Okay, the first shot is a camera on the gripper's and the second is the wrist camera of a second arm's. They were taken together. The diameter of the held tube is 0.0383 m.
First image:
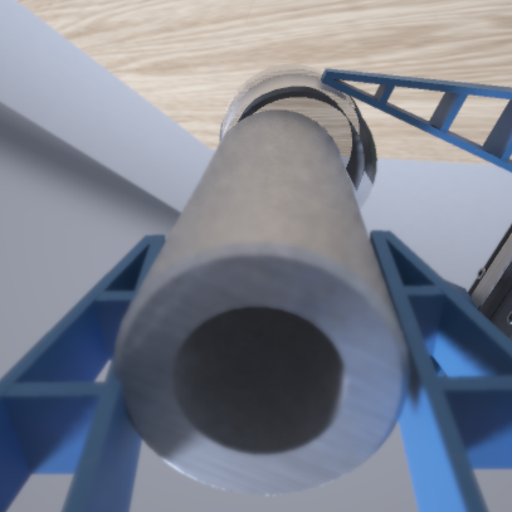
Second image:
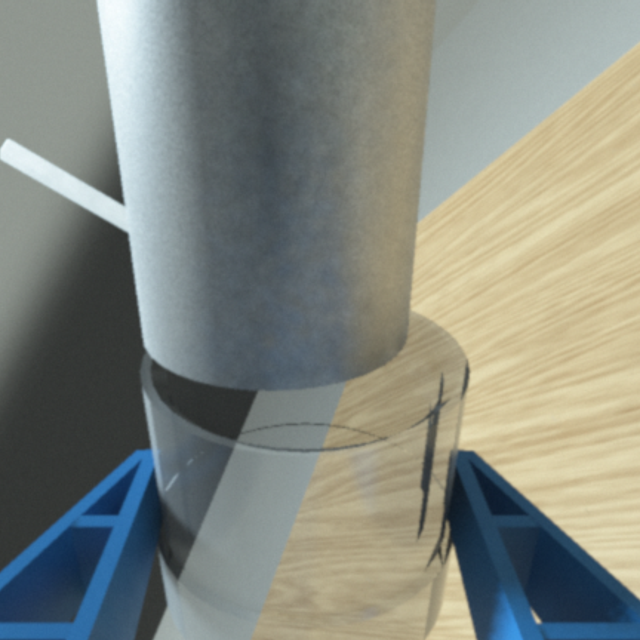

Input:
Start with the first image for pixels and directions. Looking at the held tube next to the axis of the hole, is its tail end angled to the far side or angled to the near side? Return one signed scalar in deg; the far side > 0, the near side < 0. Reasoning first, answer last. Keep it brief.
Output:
If it were straight, the held tube would be seen about 17° from end-on
It's seen about 15° from end-on
Its tail end leans 17 - 15 = 2° to the near side, so its tip points to the far side
So: -2
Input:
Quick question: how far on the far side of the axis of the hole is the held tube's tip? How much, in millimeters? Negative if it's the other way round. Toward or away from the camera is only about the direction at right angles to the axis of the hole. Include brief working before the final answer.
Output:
The first image: tip at (277, 176), hole at (297, 166)
The second image: tip at (276, 327), hole at (305, 357)
Let g be the gap along the axis, d the offset away from the first image's camera, and s the offset to the right in the first image
s ≈ -6.1 mm
In the first image it looks 1.4 mm out along the axis: 0.28 g + 0.96 d + 0.06 s = 1.4
In the second image it looks 4.4 mm out along the axis: 0.87 g - 0.27 d - 0.41 s = 4.4
Solving: g = 2.5 mm, d = 1.1 mm
So: 1.1
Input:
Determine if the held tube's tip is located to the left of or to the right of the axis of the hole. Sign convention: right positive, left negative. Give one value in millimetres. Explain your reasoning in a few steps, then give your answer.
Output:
Tip at (277, 176), hole at (297, 166)
Gap along the axis ≈ 2.6 mm
Pushed straight in, it lands at (277, 173)
Its miss has a component of 20.8 px left
Scale that way ≈ 3.43 px/mm
Offset = 20.8 / 3.43 = 6.1 mm
So: -6.1
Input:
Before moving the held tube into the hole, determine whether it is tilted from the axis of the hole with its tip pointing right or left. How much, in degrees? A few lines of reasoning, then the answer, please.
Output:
Tip at (277, 176)
50 mm back along its center line: (271, 239)
If it were straight, that would be at (282, 244)
The difference has a component of 10.3 px left
At about 4.79 px/mm, that's 10.3 / 4.79 = 2.2 mm
Its tail end leans asin(2.2 / 50) = 3° that way, so its tip points right
So: Right, 3°
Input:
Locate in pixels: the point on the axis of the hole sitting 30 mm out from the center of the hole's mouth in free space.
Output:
(303, 200)
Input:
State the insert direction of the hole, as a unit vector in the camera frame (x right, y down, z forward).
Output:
[0.01, -0.35, 0.94]
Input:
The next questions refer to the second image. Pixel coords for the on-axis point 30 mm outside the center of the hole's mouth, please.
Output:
(305, 135)
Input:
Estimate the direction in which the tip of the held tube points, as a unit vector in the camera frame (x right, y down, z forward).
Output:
[0.00, 0.85, 0.53]
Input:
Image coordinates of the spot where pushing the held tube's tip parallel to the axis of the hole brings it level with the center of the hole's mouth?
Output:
(276, 342)
